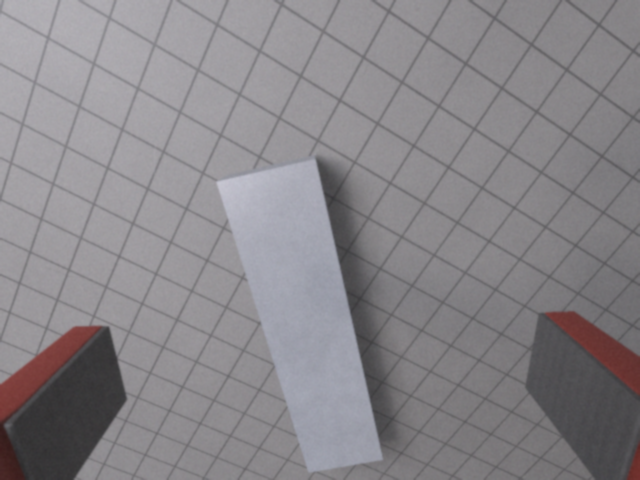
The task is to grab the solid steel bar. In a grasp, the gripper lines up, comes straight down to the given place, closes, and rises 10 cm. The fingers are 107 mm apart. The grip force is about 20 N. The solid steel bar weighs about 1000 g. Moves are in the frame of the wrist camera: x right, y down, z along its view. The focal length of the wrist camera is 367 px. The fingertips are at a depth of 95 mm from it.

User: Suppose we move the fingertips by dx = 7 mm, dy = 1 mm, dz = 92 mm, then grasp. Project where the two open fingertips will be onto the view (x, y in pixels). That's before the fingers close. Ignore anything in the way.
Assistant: [231, 304] and [441, 297]

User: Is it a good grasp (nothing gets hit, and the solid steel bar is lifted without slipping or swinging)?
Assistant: Yes

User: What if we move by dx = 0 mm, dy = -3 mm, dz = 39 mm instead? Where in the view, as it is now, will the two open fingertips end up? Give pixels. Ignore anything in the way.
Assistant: [177, 320] and [469, 311]

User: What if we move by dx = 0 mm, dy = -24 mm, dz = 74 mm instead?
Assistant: [207, 256] and [438, 249]

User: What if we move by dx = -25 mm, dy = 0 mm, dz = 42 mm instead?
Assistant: [115, 325] and [400, 316]

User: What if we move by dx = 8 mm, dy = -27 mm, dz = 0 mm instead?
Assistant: [151, 259] and [562, 246]

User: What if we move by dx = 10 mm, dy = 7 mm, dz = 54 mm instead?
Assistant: [215, 336] and [478, 328]
